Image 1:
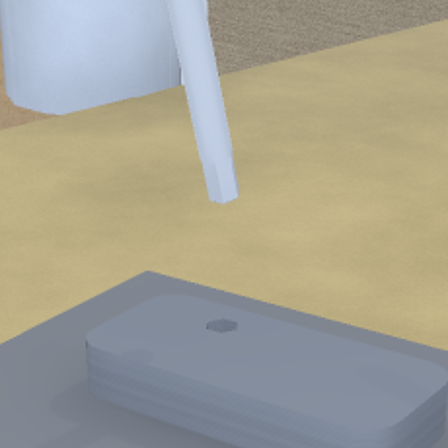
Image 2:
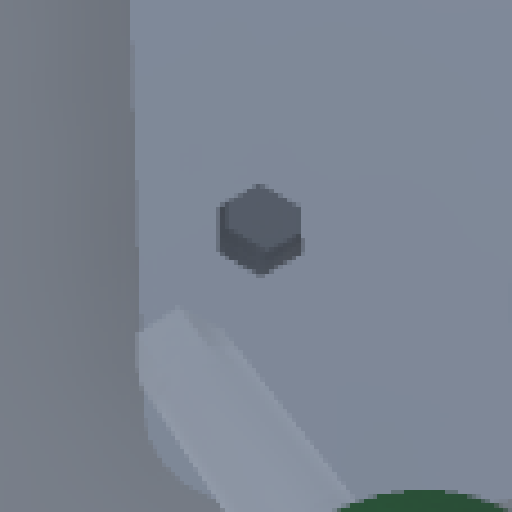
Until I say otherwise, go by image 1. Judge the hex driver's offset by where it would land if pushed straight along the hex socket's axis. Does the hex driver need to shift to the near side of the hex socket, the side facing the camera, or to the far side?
near

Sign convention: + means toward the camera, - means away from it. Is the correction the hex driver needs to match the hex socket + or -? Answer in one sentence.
The correction is +.

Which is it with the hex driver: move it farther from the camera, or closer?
Move it closer to the camera, 4.2 mm.

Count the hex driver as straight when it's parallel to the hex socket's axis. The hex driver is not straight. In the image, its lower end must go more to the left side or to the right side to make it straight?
left

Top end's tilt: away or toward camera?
toward

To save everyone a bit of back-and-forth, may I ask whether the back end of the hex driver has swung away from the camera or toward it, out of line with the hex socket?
Toward

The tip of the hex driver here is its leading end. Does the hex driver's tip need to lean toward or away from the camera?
It needs to lean toward the camera.

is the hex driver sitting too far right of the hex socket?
yes

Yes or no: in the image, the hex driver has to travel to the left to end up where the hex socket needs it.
Yes

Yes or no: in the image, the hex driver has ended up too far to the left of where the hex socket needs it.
No
